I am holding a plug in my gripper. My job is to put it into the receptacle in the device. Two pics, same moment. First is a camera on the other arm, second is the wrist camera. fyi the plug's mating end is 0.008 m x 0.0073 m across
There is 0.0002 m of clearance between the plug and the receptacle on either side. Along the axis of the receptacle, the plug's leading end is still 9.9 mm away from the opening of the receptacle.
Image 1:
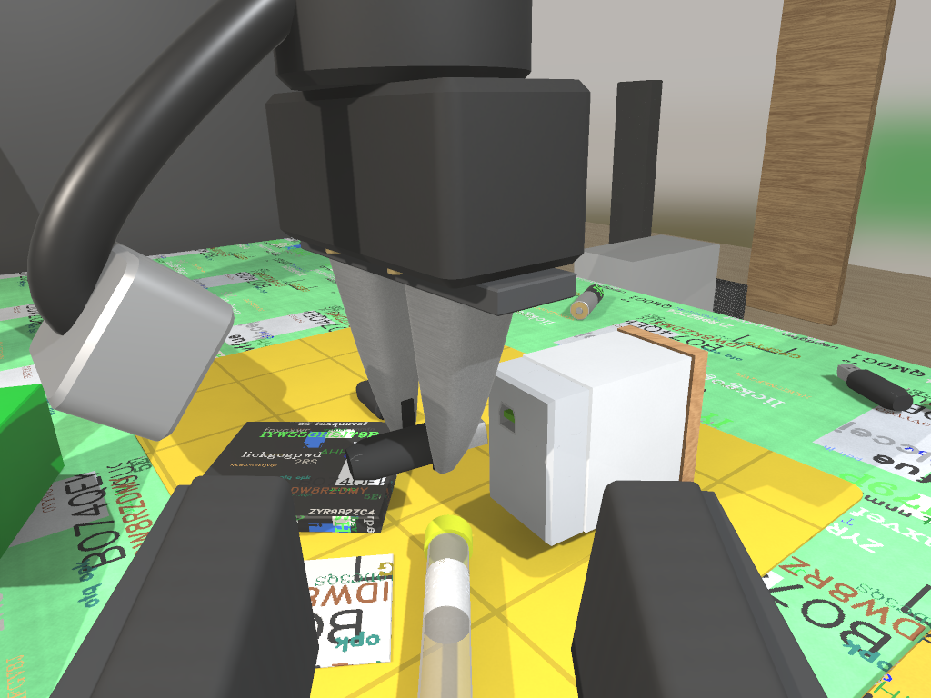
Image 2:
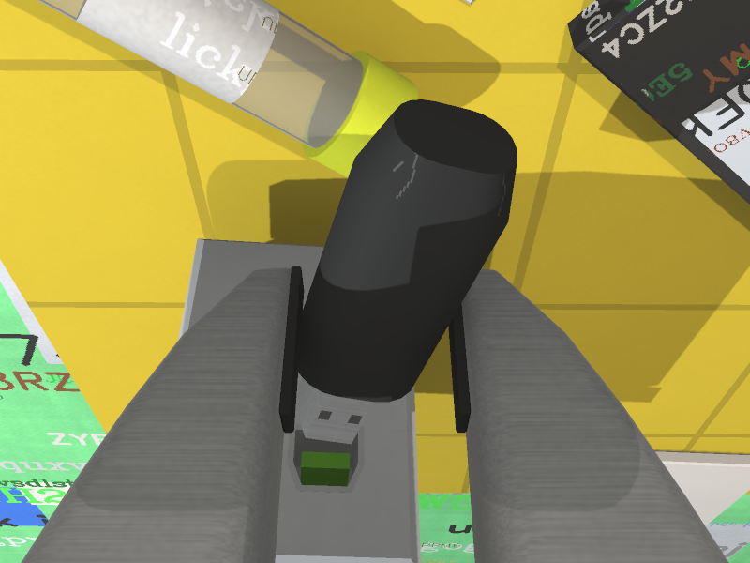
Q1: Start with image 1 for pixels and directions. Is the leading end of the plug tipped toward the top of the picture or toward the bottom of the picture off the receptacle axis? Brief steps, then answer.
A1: Leading end at (482, 428)
30 mm back along its center line: (393, 452)
If it were straight, that would be at (399, 454)
The difference has a component of 3.7 px toward the top of the picture
At about 3.31 px/mm, that's 3.7 / 3.31 = 1.1 mm
Its tail end leans asin(1.1 / 30) = 2° that way, so its leading end points toward the bottom of the picture
=> Down

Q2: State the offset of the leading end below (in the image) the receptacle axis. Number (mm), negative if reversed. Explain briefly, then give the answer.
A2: Leading end at (482, 428), receptacle at (507, 417)
Gap along the axis ≈ 9.9 mm
Pushed straight in, it lands at (507, 420)
Its miss has a component of 2.7 px toward the bottom of the picture
Scale that way ≈ 3.05 px/mm
Offset = 2.7 / 3.05 = 0.9 mm
=> 0.9

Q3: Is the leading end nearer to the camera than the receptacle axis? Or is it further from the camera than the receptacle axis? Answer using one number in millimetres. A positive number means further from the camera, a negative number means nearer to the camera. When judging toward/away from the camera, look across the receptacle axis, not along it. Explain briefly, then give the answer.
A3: Image 1: leading end at (482, 428), receptacle at (507, 417)
Image 2: leading end at (328, 415), receptacle at (325, 457)
Let g be the gap along the axis, d the offset away from image 1's camera, and s the offset downward in image 1
s ≈ 0.9 mm
In image 1 it looks 8.6 mm out along the axis: 0.85 g + 0.52 d = 8.6
In image 2 it looks -0.1 mm across the axis (right is positive): 0.83 d - 0.56 s = -0.1
Solving: g = 9.8 mm, d = 0.5 mm
=> 0.5

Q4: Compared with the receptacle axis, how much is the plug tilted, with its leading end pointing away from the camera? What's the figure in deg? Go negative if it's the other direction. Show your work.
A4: If it were straight, the plug would be seen about 61° from end-on
It's seen about 72° from end-on
Its tail end leans 72 - 61 = 11° further from the camera, so its leading end points nearer to the camera
=> -11
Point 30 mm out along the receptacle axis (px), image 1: (427, 442)
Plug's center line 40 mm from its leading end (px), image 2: (441, 169)
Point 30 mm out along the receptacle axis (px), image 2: (337, 330)
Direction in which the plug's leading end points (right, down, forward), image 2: [-0.28, 0.64, 0.71]
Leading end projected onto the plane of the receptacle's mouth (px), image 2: (325, 450)
